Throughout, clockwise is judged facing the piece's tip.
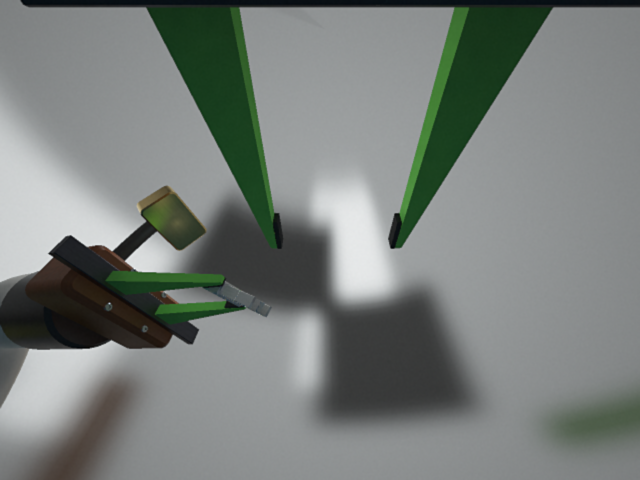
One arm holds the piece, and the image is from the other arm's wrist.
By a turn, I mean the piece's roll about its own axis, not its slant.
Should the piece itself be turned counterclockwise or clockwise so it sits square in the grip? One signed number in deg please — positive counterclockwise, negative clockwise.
-11
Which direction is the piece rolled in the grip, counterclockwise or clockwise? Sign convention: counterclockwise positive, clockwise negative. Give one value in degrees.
11
